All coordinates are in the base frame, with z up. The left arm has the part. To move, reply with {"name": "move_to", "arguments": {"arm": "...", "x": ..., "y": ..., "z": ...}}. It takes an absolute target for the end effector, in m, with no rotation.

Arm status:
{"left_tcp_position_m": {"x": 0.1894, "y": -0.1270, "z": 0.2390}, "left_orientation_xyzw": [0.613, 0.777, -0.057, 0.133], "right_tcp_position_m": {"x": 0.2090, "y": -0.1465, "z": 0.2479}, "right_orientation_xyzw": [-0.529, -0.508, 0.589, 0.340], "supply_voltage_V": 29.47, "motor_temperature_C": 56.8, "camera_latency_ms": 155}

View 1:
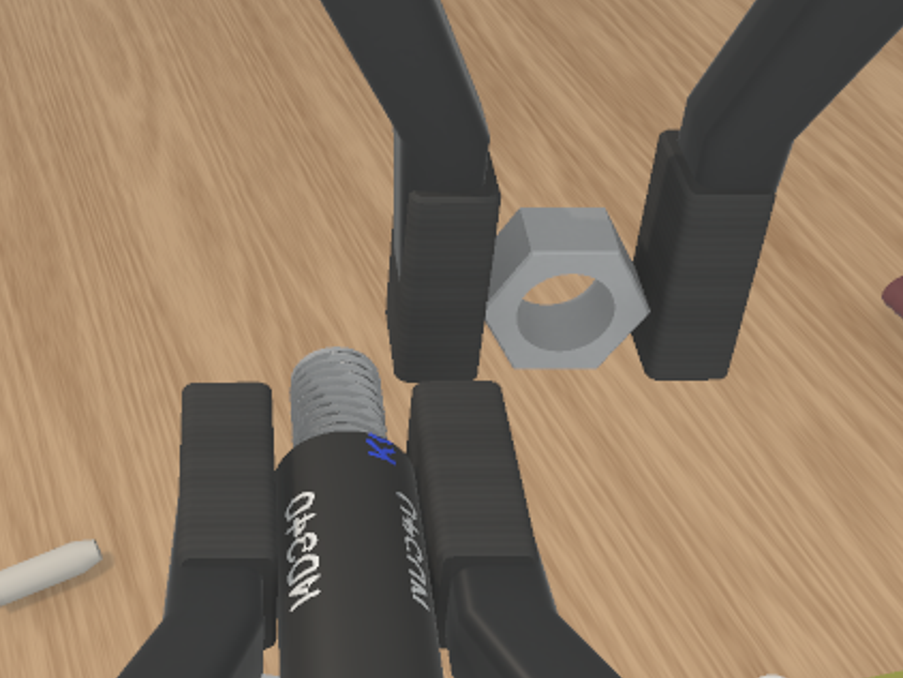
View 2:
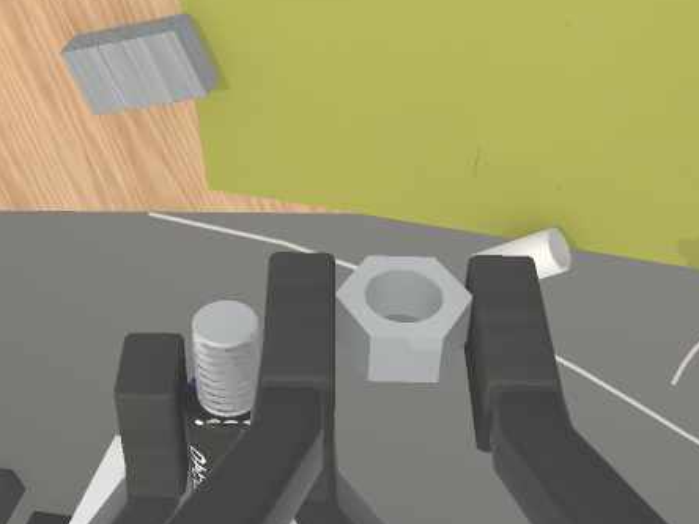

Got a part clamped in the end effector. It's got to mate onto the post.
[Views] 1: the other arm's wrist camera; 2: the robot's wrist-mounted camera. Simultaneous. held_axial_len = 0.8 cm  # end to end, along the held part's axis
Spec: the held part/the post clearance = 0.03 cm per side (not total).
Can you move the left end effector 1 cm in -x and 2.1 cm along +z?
{"name": "move_to", "arguments": {"arm": "left", "x": 0.1794, "y": -0.1270, "z": 0.2600}}
